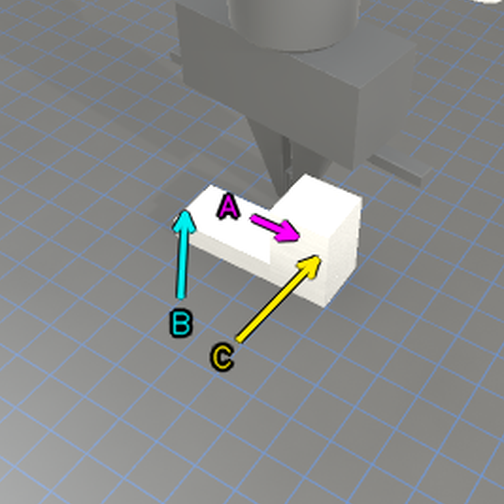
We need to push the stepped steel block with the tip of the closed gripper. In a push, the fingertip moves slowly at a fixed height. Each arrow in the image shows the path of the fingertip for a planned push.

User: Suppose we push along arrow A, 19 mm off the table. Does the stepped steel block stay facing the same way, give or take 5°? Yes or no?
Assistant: Yes
